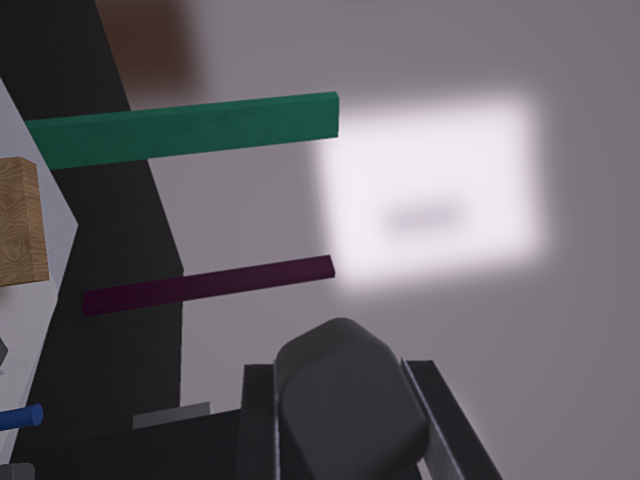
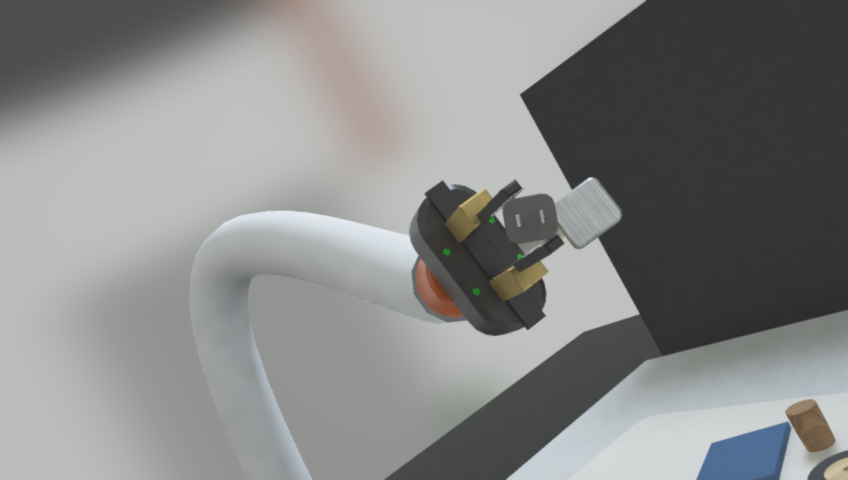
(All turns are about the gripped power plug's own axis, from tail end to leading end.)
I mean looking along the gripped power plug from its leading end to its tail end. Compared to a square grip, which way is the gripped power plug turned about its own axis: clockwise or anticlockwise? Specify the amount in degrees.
27° clockwise
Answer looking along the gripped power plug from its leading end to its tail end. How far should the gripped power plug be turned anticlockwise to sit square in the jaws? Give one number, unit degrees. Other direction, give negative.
+27
